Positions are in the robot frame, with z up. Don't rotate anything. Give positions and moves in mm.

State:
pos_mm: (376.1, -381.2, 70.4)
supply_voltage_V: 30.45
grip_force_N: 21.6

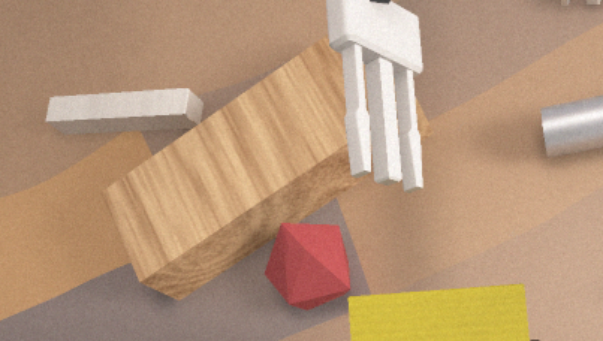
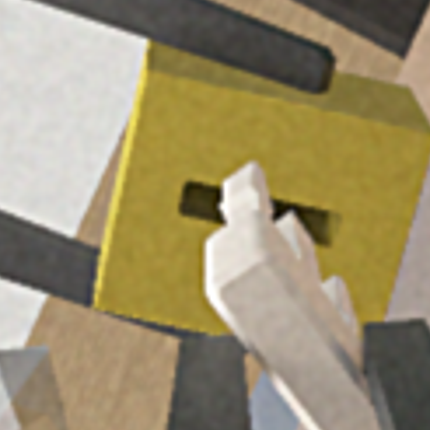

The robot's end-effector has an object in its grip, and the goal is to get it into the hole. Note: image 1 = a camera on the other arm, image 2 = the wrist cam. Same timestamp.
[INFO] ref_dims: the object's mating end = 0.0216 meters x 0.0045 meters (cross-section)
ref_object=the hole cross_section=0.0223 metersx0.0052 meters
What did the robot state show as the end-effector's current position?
(376.1, -381.2, 70.4)
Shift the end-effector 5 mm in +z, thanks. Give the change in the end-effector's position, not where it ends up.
(0.0, 0.0, 5.0)
